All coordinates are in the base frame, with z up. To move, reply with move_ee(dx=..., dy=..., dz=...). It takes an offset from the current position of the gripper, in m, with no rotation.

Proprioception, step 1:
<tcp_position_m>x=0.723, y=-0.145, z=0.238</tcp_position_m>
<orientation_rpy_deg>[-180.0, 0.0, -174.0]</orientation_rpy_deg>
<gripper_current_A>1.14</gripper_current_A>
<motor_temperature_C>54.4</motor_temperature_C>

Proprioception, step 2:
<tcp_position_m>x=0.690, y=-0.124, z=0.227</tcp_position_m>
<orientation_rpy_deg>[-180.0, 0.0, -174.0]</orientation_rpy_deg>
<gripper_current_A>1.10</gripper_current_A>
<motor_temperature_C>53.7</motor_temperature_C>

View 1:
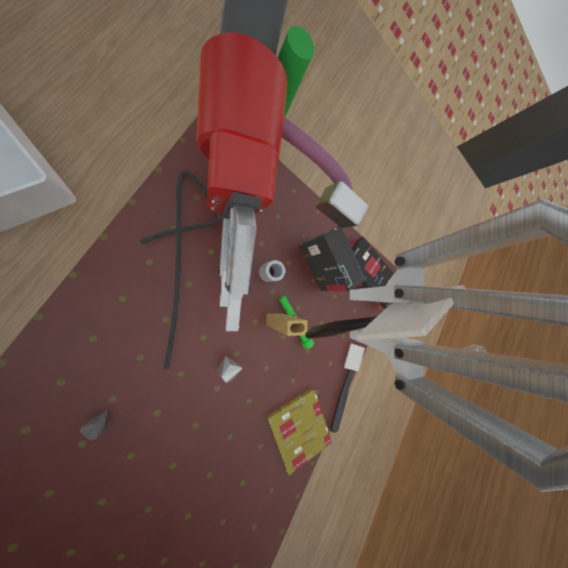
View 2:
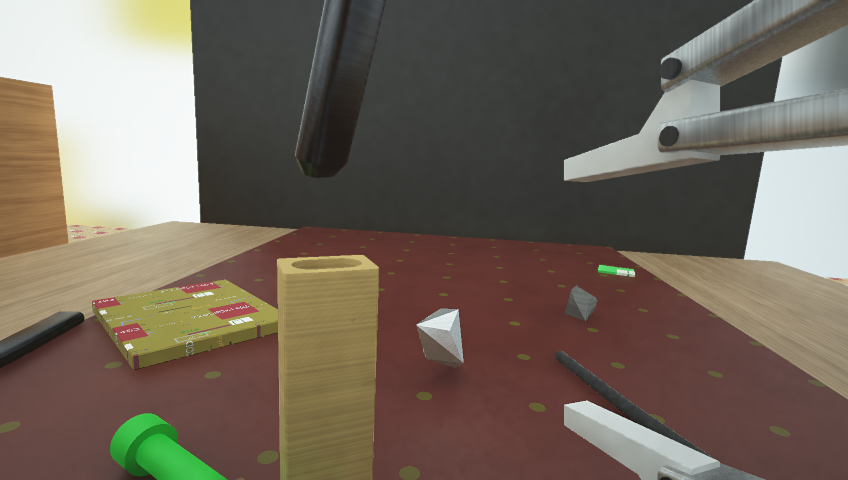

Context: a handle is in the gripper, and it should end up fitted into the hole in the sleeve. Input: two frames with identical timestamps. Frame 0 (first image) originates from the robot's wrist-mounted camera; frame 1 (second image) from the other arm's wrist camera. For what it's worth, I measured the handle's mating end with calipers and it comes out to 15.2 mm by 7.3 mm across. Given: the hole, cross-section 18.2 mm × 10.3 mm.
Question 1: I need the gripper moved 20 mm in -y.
move_ee(dx=0.000, dy=-0.020, dz=0.000)
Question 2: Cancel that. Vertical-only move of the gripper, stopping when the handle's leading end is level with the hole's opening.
move_ee(dx=0.000, dy=0.000, dz=-0.023)
